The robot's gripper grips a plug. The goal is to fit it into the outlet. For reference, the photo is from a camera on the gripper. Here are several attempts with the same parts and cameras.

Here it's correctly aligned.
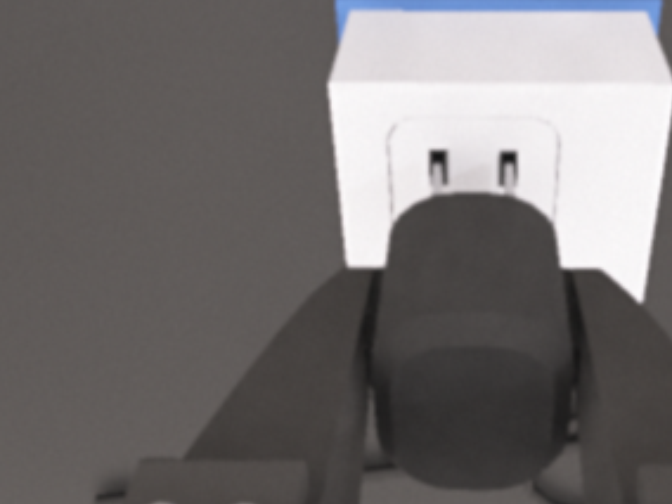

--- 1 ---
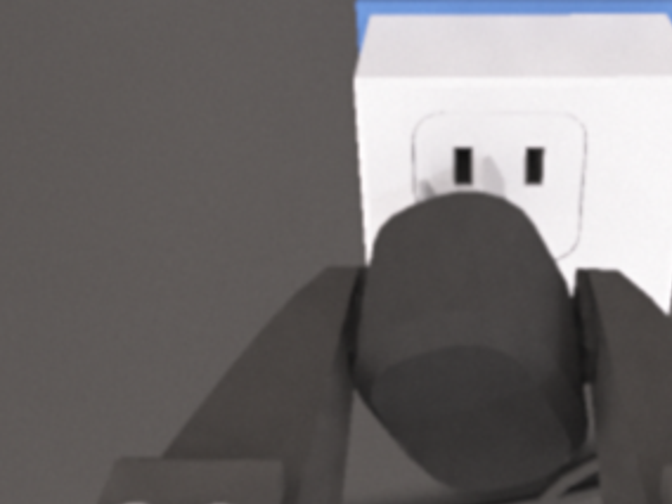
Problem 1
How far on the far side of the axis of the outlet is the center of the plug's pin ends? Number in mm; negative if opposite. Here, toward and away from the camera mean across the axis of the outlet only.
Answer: 1.2

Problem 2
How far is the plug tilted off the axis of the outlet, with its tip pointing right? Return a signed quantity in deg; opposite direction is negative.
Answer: 1

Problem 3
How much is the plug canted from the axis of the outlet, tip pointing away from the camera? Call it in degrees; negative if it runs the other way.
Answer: -4
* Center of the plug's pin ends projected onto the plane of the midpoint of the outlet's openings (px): (473, 196)

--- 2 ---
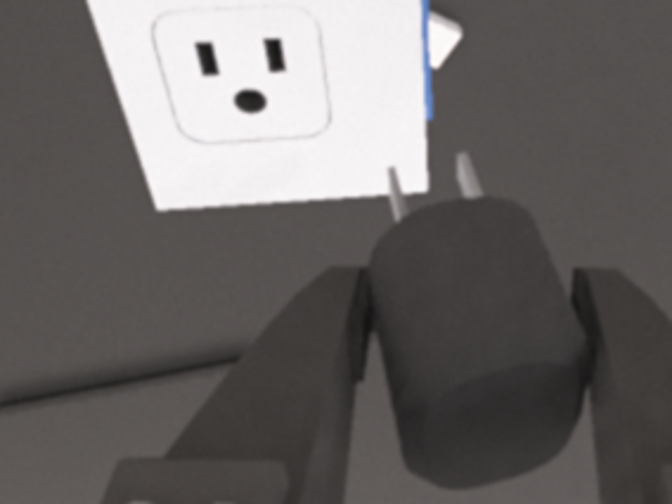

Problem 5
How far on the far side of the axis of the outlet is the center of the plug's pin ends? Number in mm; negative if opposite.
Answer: 4.3

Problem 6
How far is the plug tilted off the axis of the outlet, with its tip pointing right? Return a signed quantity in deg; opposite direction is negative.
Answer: -9
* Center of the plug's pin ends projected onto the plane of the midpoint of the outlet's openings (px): (420, 102)
